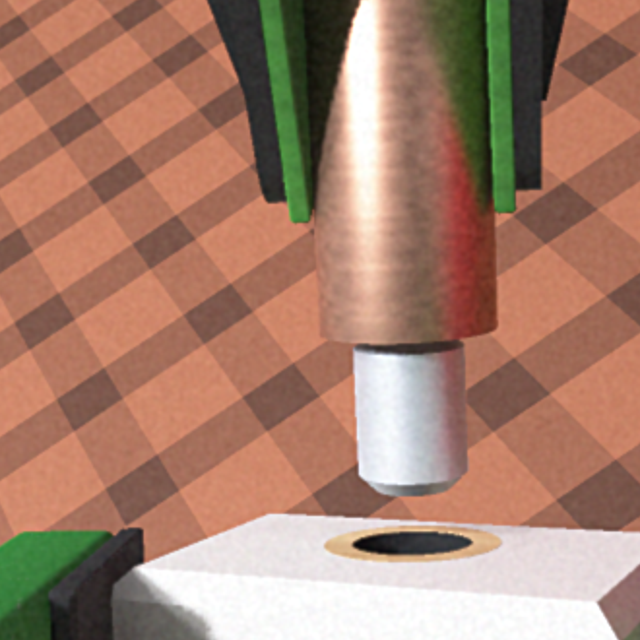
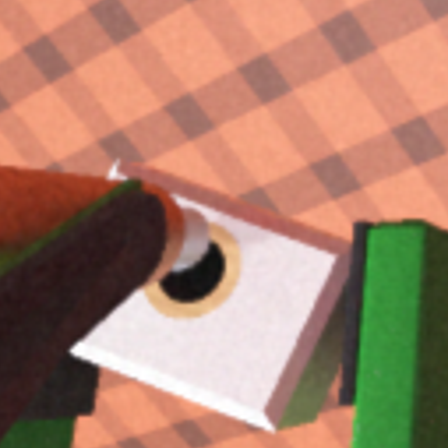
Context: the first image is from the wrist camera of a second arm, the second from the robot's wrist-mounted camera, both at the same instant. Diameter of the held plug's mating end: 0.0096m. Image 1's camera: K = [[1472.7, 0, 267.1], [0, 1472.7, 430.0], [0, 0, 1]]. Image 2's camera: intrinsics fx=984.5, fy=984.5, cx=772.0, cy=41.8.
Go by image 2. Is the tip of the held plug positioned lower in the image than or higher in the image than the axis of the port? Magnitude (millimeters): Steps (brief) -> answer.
Leading end at (183, 237), port at (191, 269)
Gap along the axis ≈ 4.1 mm
Pushed straight in, it lands at (197, 240)
Its miss has a component of 30.0 px toward the top of the picture
Scale that way ≈ 6.72 px/mm
Offset = 30.0 / 6.72 = 4.5 mm
Answer: 4.5 mm higher

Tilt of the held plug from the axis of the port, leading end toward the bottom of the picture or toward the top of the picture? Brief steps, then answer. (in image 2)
Leading end at (183, 237)
30 mm back along its center line: (51, 234)
If it were straight, that would be at (55, 216)
The difference has a component of 19.3 px toward the bottom of the picture
At about 8.54 px/mm, that's 19.3 / 8.54 = 2.3 mm
Its tail end leans asin(2.3 / 30) = 4° that way, so its leading end points toward the top of the picture
Answer: up
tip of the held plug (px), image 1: (413, 487)
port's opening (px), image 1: (412, 543)
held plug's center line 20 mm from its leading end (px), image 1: (405, 260)
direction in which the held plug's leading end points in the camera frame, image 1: [0.06, 0.98, 0.20]
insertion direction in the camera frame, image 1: [0.04, 0.99, 0.13]
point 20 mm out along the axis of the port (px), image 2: (115, 260)
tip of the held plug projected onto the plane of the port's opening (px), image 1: (415, 532)

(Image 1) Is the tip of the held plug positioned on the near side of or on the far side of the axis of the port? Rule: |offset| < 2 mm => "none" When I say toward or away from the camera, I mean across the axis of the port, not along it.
far side

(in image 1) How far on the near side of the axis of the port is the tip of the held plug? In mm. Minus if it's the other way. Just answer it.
-4.5
